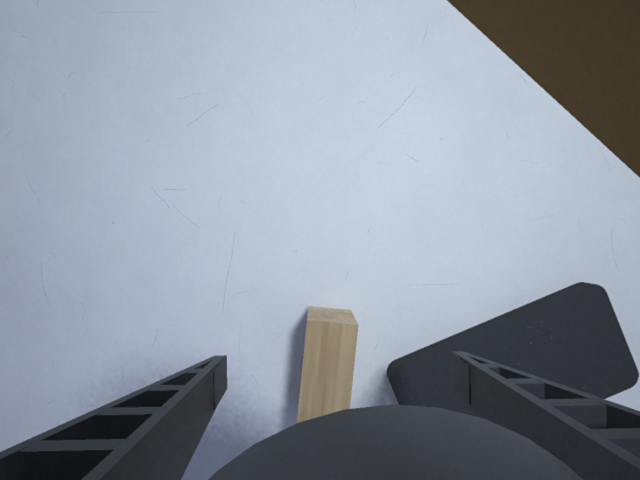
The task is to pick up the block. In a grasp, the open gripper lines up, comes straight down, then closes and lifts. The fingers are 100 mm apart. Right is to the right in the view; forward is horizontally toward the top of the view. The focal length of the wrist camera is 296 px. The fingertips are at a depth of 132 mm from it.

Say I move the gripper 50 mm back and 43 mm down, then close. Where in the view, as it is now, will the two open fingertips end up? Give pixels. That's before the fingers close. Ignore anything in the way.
(249, 422) and (417, 419)

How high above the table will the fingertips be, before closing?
19 mm

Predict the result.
It's held firmly, and lifts cleanly.
